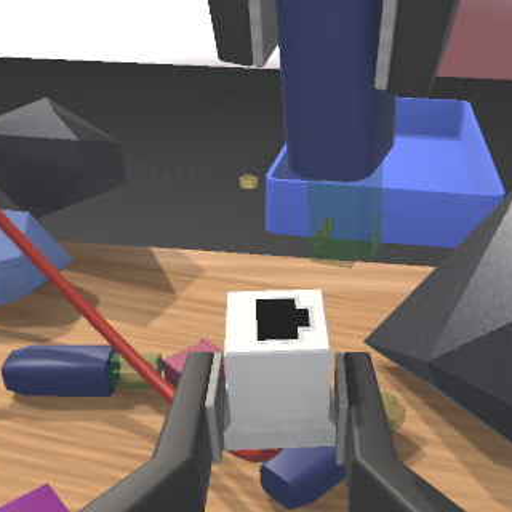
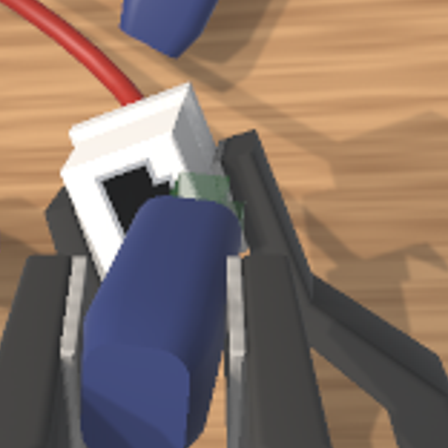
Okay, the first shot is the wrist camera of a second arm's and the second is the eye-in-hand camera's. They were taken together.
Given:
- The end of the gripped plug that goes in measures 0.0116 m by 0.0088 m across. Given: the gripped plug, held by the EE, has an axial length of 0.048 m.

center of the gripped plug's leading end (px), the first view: [343, 247]
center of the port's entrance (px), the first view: [276, 318]
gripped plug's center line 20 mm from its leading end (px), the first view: [341, 123]
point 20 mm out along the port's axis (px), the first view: [273, 214]
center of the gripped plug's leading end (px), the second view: [202, 214]
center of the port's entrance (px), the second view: [139, 209]
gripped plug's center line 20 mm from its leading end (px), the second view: [179, 278]
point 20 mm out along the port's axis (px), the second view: [120, 263]
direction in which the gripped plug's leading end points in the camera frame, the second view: [0.16, -0.44, 0.89]
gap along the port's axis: 13.5 mm
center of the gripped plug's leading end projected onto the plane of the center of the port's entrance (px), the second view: [208, 181]
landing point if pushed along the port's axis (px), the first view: [339, 314]
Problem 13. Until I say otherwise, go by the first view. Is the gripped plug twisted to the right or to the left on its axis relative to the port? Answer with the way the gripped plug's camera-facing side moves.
left
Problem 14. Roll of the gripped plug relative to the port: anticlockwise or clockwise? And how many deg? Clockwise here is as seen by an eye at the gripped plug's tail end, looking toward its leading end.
26 degrees clockwise
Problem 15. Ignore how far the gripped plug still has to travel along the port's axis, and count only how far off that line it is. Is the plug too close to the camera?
No.
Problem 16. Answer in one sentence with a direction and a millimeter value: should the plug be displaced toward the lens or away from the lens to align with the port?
It should be displaced 1.4 mm toward the lens.
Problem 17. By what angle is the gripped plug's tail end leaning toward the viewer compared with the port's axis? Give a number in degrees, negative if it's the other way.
0
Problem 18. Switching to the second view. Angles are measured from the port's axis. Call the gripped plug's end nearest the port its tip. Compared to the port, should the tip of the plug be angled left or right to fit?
Left.
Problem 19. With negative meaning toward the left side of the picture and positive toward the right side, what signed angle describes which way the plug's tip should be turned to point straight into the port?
-3°
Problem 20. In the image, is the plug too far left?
No
